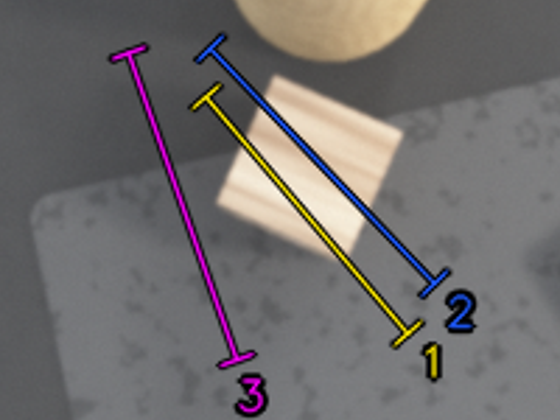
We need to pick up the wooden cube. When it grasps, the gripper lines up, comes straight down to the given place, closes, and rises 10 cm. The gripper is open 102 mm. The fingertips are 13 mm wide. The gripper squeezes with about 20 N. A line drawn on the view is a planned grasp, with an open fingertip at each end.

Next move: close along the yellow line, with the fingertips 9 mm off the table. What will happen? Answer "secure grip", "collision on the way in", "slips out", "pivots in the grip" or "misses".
secure grip
